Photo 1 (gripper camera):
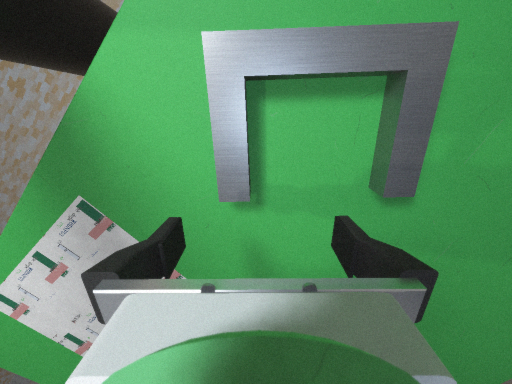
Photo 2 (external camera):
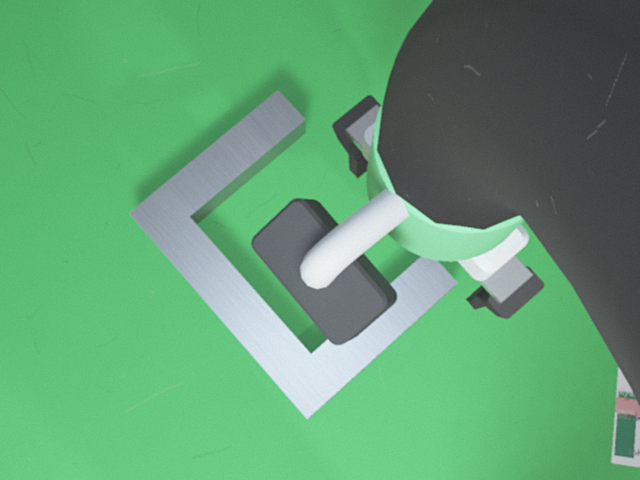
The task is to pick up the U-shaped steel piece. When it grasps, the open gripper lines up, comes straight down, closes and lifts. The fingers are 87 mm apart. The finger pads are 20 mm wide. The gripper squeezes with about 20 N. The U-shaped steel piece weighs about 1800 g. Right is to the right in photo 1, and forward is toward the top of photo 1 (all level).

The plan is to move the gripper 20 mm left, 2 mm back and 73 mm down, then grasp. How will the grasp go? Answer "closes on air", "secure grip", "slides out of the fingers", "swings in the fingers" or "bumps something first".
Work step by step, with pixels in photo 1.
Open fingertips: (188, 191) and (283, 190)
Their height above the table: 9 mm
Way in: clear.
The fingers overlap it by 16 mm from their tips.
Width at the pads: 26 mm
Once gripped, the pads press on it head-on.
Weight: about 1800 g
Center of mass: (318, 103), 99 mm horizontally from the middle of where it's gripped
That's more twist than the pads can resist.
Answer: swings in the fingers
